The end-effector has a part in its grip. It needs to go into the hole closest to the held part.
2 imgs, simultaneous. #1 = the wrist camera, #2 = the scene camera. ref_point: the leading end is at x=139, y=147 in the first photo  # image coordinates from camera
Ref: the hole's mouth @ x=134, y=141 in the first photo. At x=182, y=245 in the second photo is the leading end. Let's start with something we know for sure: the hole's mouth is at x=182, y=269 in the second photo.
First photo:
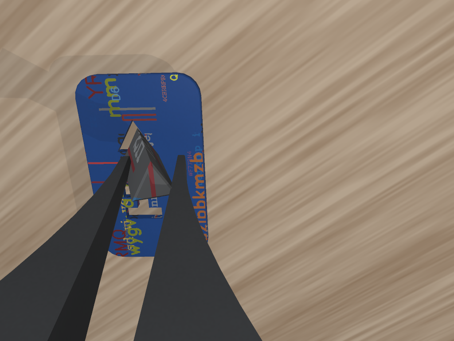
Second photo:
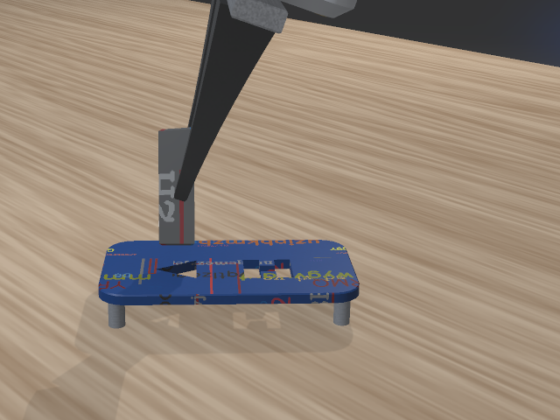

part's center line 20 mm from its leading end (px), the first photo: x=146, y=165
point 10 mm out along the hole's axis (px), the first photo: x=127, y=150
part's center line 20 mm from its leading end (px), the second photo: x=182, y=181
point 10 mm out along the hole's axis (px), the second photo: x=182, y=239
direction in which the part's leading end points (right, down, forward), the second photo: [0.01, 1.00, -0.03]
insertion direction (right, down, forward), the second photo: [-0.02, 0.95, 0.32]
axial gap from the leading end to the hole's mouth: 7 mm
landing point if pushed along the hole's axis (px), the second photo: x=183, y=264
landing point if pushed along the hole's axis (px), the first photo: x=144, y=141

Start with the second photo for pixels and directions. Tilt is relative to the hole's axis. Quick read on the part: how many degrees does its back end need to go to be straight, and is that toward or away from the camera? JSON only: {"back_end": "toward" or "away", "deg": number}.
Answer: {"back_end": "toward", "deg": 20}

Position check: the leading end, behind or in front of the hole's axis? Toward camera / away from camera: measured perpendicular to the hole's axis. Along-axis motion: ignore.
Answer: behind

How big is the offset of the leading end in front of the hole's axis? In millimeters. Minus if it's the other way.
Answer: -4
